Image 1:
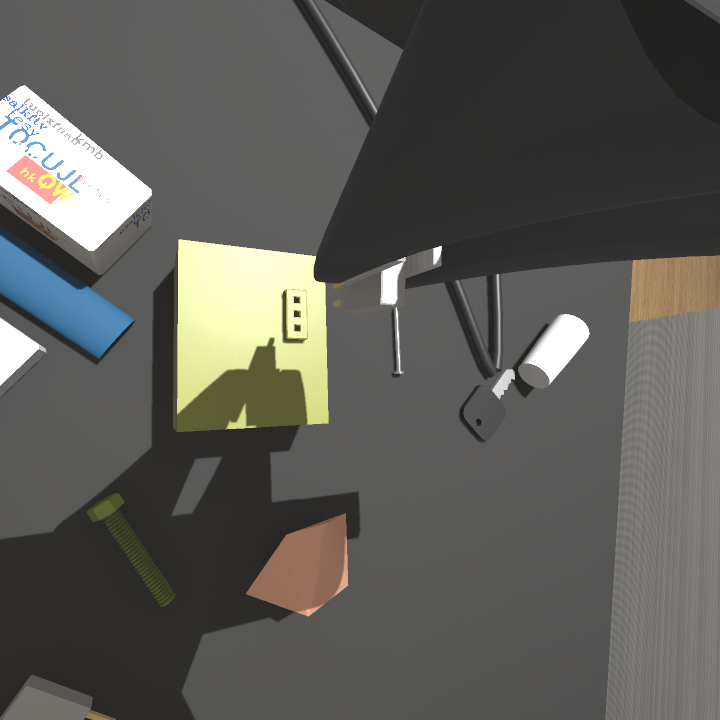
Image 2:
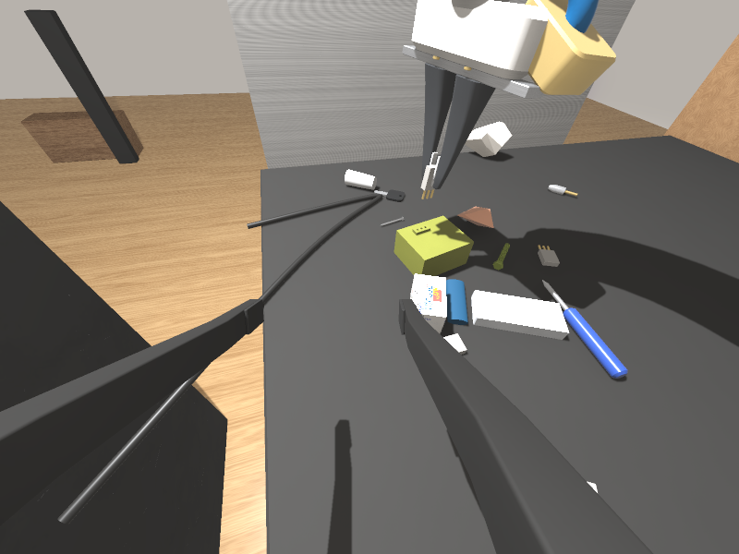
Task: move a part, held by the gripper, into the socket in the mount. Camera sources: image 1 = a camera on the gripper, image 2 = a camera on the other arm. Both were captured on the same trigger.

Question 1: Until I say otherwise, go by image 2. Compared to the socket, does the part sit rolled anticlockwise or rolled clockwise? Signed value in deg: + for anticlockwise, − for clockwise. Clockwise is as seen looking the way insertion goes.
0
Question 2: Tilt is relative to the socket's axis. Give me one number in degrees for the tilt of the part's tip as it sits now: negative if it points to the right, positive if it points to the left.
+4°
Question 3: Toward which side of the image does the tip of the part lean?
Left
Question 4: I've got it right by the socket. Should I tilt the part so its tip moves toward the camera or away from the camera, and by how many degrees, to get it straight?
Tip away from the camera, 5°
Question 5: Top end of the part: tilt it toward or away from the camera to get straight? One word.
toward
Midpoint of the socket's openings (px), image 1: (297, 313)
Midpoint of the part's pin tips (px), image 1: (335, 286)
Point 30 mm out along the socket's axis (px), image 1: (328, 294)
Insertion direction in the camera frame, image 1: [-0.43, 0.09, 0.90]
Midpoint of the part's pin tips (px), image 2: (426, 198)
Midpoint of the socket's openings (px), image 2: (421, 228)
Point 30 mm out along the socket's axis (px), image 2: (426, 203)
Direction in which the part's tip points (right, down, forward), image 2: [-0.14, 0.73, 0.67]
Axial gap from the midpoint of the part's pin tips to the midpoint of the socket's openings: 36 mm
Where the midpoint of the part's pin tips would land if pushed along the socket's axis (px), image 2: (420, 228)
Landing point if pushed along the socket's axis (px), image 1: (297, 311)
